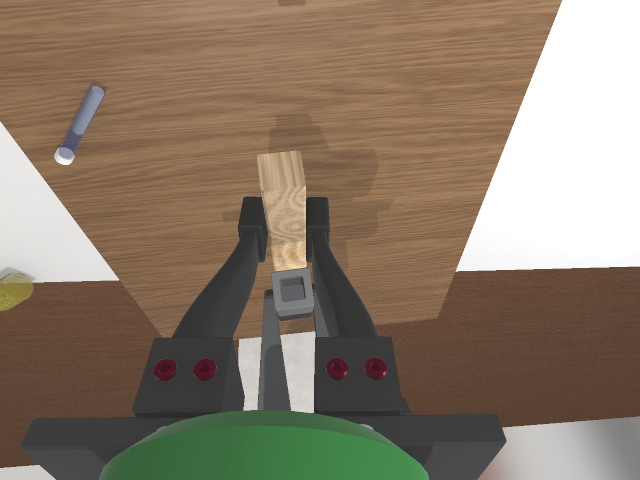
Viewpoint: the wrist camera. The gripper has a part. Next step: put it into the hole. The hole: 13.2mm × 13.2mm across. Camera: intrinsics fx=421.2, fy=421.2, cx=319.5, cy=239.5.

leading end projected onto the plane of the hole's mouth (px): (292, 288)

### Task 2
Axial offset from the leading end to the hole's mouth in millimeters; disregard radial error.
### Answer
Can't tell exactly from nearly end-on: about 60 to 84 mm. A side view would help.

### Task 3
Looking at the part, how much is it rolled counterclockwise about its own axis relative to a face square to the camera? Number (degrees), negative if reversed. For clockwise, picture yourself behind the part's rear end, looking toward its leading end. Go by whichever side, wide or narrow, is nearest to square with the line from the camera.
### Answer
2

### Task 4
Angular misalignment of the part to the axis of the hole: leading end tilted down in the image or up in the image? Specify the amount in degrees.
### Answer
11° down

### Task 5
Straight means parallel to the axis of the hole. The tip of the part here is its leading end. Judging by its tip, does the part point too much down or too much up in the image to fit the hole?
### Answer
down

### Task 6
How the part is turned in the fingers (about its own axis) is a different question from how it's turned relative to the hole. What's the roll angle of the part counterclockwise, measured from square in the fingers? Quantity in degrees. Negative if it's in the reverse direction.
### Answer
8
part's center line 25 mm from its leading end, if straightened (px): (287, 234)
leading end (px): (288, 254)
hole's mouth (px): (292, 288)
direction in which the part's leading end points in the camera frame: [-0.02, 0.47, 0.88]
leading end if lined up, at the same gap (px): (289, 254)
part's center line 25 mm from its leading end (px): (285, 222)
